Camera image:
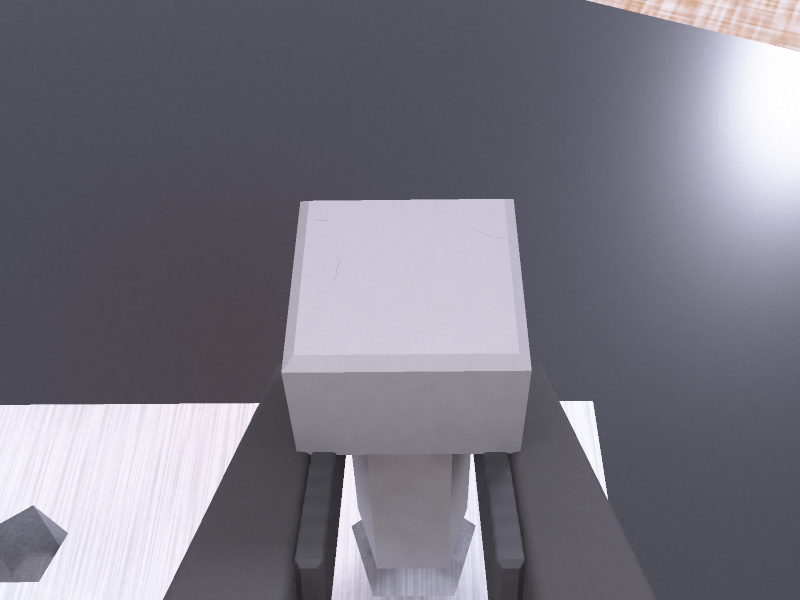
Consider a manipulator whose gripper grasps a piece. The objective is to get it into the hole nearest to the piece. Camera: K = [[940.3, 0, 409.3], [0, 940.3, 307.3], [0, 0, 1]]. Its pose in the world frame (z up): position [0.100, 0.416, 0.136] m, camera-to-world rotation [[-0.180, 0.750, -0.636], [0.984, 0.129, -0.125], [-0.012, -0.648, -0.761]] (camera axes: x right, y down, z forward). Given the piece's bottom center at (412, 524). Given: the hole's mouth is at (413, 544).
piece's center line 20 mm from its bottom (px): (410, 435)
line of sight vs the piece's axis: 28°
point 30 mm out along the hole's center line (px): (411, 411)
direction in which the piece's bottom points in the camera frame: [0.01, 0.65, 0.76]
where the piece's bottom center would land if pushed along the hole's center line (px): (412, 541)
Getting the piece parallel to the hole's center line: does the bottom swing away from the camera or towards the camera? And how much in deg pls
0°
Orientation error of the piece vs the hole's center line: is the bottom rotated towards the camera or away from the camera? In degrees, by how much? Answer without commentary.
0°
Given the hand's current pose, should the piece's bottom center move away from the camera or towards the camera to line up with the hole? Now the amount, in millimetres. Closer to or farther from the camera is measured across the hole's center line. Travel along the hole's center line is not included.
0.4 mm towards
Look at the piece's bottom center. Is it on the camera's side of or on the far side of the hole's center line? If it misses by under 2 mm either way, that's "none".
none
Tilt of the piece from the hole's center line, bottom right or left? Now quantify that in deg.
0°
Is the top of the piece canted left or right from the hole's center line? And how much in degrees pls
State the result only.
0°
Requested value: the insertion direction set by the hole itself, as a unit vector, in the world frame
[0.00, 0.00, -1.00]
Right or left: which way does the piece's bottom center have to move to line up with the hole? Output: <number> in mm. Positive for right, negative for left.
0.1
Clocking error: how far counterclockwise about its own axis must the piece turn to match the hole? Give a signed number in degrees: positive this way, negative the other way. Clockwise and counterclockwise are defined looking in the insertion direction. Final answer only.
0
